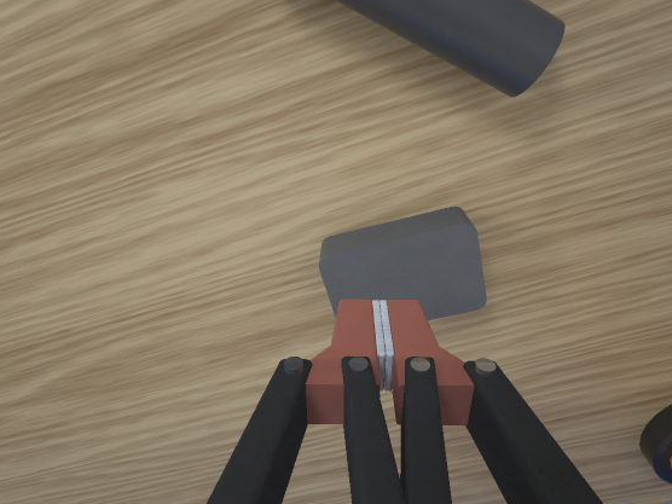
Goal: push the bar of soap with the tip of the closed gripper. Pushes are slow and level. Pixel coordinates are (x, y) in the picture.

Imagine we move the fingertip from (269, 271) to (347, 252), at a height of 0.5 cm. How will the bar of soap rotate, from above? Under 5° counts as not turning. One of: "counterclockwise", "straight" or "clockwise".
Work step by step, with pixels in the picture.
In the picture, it goes mostly right.
The center of mass is at (401, 272). Projected to the push's height, it's at (399, 265).
The push's line passes above the center of mass.
Pushing right, above the center of mass, turns it clockwise.
Answer: clockwise
